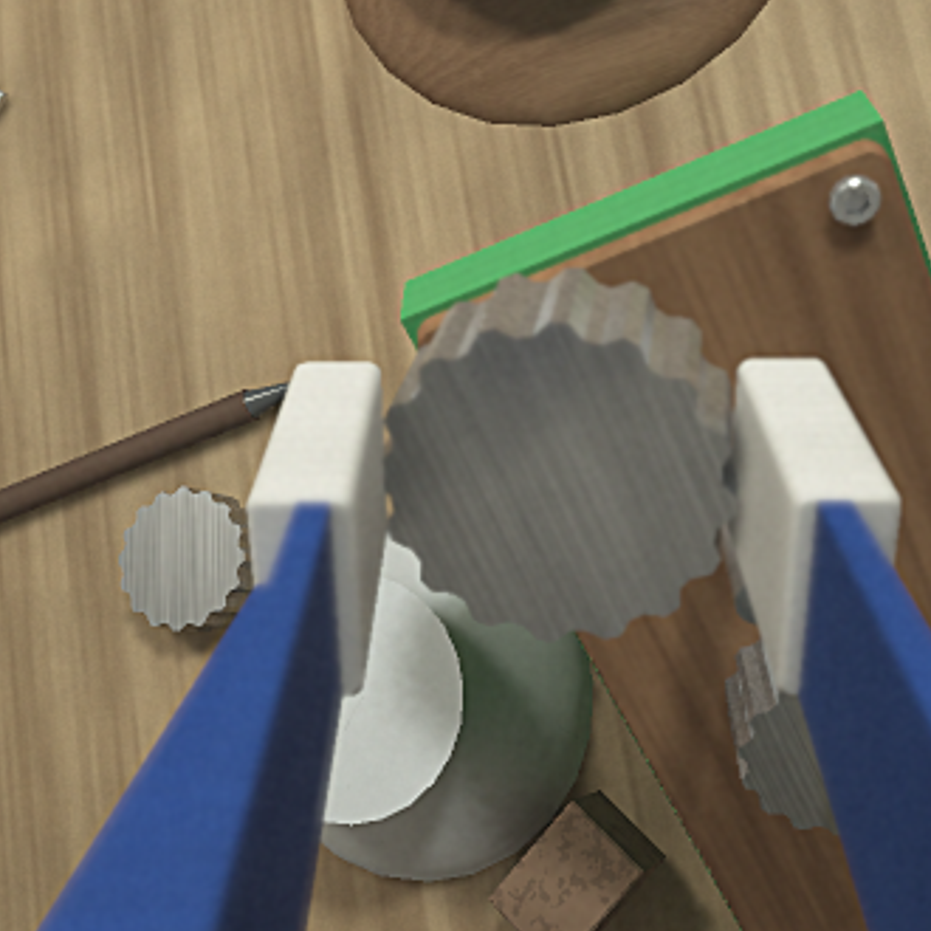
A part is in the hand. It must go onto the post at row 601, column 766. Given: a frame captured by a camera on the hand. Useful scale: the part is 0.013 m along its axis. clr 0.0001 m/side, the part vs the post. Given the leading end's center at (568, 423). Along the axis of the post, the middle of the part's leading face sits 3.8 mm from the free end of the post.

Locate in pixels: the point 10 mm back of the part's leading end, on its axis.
(556, 472)
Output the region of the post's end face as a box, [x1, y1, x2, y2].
[735, 576, 798, 625]
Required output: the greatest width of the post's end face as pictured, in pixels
64 px
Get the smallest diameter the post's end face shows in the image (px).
48 px
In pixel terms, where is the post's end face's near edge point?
(762, 577)
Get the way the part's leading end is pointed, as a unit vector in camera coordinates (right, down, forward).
[0.17, -0.41, 0.90]
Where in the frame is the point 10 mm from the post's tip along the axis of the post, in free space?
(783, 663)
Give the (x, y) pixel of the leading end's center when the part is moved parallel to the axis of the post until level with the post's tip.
(566, 403)
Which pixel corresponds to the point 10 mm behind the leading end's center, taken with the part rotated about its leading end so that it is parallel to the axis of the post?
(572, 481)
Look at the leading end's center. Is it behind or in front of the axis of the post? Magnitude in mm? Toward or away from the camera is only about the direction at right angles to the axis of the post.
in front, 30 mm
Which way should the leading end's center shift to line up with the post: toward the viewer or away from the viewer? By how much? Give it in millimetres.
away, 30 mm
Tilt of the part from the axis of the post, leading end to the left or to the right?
right
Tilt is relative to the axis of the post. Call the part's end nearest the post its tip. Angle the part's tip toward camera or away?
toward
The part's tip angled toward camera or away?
away
